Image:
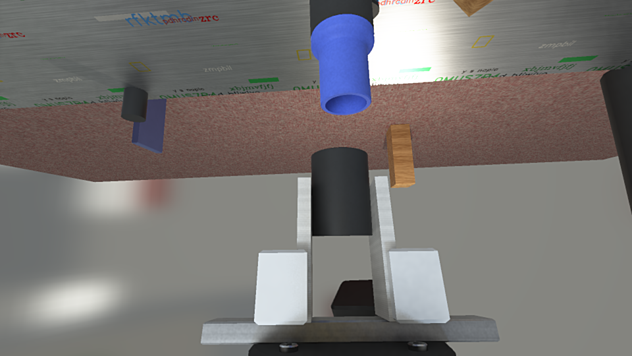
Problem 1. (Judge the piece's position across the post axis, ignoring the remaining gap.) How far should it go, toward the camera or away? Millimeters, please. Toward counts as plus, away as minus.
+15.5 mm
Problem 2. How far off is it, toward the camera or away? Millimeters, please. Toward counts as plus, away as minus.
-15.5 mm
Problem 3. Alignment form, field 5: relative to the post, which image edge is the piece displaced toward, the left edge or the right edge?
Left edge
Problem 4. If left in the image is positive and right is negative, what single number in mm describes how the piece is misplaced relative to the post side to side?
+3.4 mm
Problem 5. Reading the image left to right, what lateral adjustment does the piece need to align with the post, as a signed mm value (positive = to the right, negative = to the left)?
+3.4 mm
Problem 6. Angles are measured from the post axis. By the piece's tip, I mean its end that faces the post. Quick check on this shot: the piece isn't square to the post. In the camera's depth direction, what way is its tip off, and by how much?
Away from the camera, 2°
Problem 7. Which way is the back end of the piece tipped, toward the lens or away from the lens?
Toward the lens
